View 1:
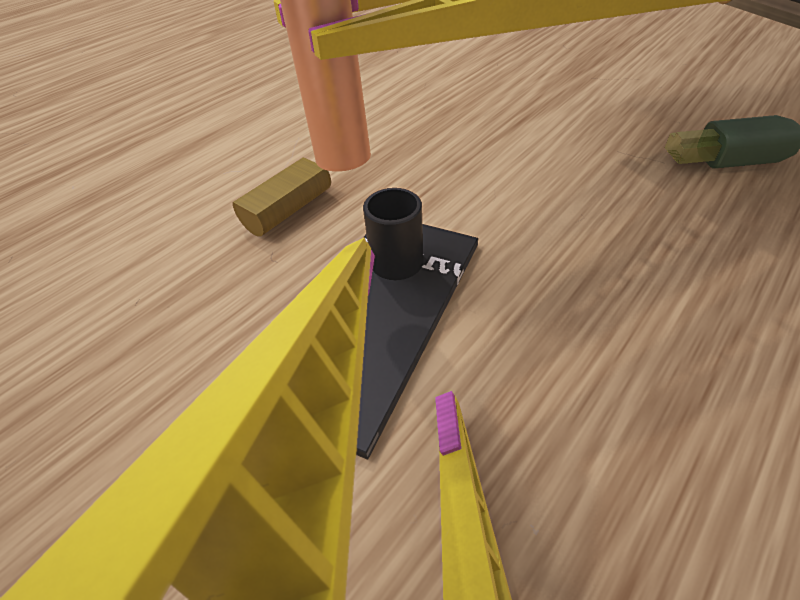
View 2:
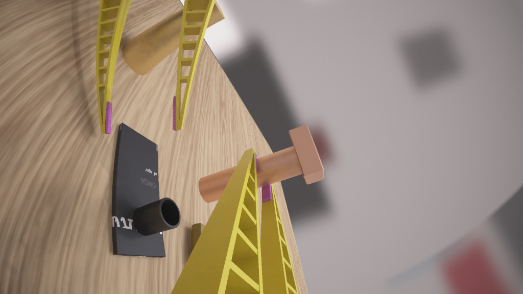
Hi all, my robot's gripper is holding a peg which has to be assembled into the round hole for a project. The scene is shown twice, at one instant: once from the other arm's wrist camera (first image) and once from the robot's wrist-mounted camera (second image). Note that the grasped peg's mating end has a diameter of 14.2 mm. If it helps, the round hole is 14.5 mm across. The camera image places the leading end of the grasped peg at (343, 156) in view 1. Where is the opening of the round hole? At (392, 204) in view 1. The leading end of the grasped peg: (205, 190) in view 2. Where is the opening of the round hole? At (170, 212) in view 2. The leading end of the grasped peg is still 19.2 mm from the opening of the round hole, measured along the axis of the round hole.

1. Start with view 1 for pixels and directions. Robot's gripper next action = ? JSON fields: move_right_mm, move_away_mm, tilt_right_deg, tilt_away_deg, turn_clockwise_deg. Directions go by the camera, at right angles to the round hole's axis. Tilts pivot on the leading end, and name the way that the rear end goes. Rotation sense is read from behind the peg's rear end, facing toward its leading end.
{"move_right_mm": 11.7, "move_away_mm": 3.5, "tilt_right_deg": 1, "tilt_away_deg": -3, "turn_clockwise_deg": 0}
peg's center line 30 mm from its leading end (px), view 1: (320, 28)
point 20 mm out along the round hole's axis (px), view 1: (387, 142)
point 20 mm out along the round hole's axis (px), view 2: (200, 202)
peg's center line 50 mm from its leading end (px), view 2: (295, 160)
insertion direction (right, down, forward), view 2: [-0.91, 0.37, 0.20]
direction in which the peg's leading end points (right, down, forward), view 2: [-0.93, 0.33, 0.18]
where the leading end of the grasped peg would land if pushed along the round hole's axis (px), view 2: (178, 200)
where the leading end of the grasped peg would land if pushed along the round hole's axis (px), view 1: (352, 216)
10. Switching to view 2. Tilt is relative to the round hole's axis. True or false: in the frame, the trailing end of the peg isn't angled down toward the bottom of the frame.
False
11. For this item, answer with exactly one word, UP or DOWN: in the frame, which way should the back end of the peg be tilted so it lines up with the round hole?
UP
